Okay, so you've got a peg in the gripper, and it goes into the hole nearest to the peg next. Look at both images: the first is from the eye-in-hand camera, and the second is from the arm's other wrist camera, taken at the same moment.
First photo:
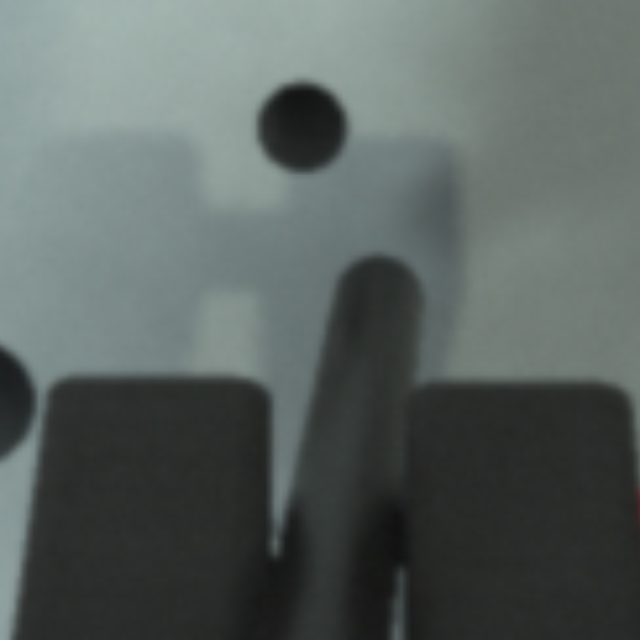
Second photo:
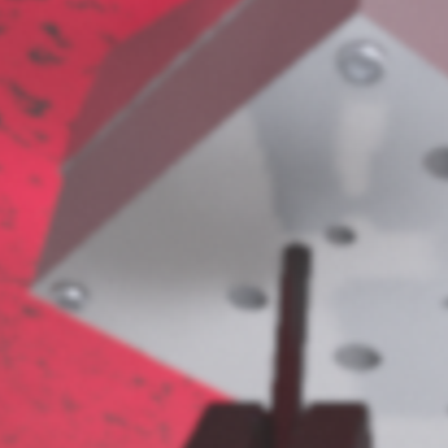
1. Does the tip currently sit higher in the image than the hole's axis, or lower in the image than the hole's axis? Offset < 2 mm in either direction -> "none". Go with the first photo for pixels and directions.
Lower
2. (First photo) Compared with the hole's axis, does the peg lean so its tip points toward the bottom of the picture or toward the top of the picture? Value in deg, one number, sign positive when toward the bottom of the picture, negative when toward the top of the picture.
1
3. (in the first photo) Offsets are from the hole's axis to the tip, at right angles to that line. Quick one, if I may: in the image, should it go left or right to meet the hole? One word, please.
left
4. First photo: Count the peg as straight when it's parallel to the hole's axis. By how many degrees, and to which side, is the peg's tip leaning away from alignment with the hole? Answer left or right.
3 degrees, right
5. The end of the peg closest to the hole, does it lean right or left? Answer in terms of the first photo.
It leans right.
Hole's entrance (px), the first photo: (302, 127)
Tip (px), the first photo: (378, 299)
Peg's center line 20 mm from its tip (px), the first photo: (357, 433)
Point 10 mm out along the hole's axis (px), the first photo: (295, 173)
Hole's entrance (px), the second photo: (339, 235)
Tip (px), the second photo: (297, 250)
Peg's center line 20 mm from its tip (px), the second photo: (289, 367)
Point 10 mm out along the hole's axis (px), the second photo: (333, 288)
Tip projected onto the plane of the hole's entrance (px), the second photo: (304, 207)
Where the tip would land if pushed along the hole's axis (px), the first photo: (378, 253)
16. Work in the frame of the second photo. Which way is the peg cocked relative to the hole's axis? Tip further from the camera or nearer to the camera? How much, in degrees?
0 degrees
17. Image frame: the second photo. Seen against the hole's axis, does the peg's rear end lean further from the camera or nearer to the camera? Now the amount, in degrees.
0 degrees
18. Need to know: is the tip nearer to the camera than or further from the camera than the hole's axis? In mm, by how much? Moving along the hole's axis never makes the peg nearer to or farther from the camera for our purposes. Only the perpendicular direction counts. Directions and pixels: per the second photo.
Nearer, 5.6 mm
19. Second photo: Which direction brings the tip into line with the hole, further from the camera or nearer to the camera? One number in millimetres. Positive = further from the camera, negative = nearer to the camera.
5.6
